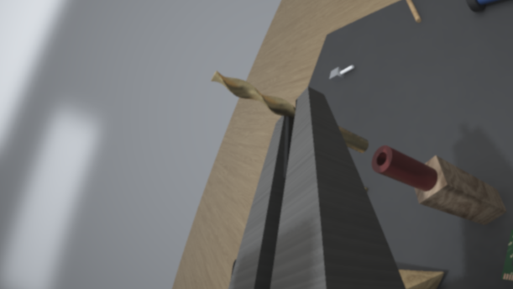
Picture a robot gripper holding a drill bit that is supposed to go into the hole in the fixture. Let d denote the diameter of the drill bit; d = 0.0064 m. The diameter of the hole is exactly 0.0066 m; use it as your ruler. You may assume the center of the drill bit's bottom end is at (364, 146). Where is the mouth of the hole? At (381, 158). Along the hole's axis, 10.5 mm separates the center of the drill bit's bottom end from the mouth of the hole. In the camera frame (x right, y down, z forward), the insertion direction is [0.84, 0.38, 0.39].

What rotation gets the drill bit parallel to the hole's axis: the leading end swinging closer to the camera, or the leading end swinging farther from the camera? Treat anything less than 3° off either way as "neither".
neither

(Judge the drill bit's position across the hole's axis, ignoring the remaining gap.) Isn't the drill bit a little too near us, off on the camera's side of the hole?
No

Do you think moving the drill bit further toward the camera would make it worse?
No

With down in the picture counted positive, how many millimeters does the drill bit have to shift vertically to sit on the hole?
2 mm

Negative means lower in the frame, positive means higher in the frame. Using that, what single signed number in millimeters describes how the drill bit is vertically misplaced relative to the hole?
+2 mm

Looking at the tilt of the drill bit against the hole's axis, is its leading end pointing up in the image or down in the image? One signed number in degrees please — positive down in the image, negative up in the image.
0
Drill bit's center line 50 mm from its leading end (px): (263, 99)
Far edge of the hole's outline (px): (377, 157)
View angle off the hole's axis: 49°
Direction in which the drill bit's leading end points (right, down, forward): [0.83, 0.39, 0.40]
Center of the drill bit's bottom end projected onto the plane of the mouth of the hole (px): (381, 154)
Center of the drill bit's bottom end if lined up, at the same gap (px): (364, 151)
